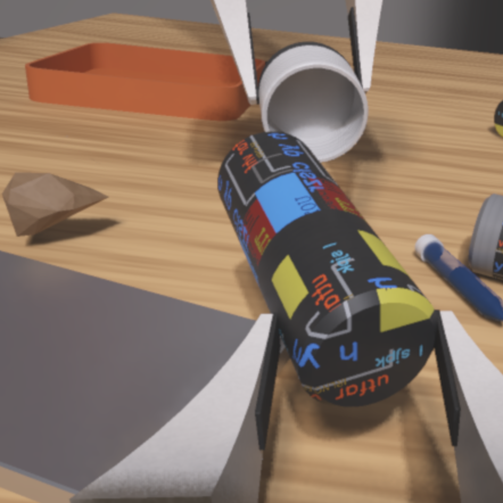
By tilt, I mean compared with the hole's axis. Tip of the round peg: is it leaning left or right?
Left.

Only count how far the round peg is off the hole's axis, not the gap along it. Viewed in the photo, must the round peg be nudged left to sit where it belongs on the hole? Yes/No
No

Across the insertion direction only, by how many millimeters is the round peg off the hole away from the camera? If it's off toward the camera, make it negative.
+7.4 mm

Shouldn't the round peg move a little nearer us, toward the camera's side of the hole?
Yes

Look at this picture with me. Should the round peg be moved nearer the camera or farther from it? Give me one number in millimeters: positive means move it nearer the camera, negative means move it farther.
+7.4 mm
